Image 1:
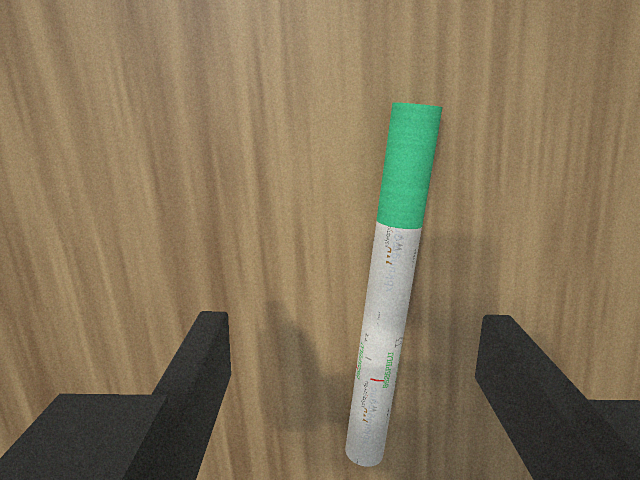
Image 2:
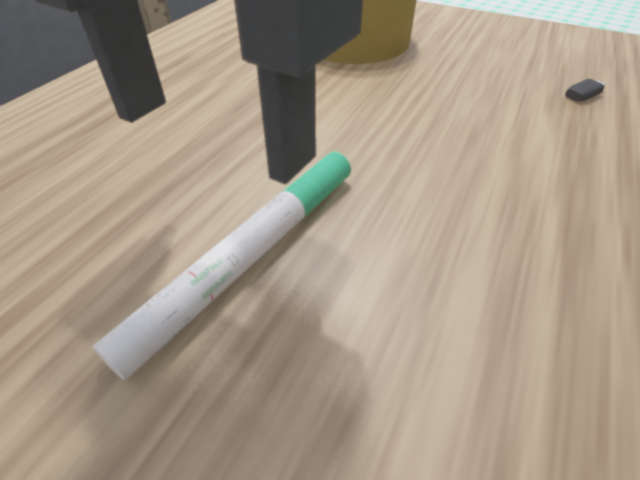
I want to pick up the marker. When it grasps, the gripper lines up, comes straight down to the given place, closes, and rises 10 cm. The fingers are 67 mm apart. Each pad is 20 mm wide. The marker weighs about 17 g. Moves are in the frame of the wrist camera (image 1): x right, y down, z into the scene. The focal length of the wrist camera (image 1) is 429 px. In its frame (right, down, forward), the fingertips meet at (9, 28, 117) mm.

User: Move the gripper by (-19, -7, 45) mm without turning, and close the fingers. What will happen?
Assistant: A finger hits the marker on the way in.
